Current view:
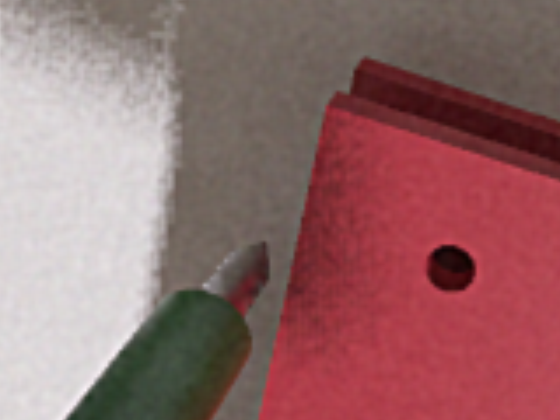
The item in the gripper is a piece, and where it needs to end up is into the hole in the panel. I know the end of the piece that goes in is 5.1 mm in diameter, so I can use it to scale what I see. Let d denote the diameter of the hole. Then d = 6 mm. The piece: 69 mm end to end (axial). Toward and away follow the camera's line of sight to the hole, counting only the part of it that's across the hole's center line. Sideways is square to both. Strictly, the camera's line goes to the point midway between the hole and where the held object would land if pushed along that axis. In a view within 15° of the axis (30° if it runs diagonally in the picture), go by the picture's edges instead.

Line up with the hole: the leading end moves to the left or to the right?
right
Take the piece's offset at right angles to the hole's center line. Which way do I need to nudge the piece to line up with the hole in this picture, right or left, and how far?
Right, 20 mm
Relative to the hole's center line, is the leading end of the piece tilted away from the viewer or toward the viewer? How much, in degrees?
0 deg
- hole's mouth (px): (450, 269)
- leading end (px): (264, 244)
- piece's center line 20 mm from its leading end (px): (212, 318)
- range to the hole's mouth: 14.8 cm
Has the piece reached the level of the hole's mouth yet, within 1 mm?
yes
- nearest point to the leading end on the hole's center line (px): (450, 269)
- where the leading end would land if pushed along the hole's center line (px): (264, 243)
